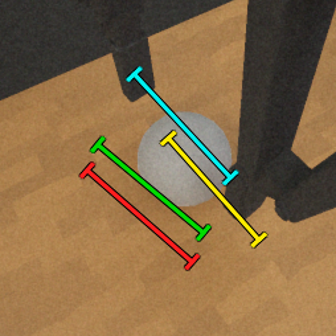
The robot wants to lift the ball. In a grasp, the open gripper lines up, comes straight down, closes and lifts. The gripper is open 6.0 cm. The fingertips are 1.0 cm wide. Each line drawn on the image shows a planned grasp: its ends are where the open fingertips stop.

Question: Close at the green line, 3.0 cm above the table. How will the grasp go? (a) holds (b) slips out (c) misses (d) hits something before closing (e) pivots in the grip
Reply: b
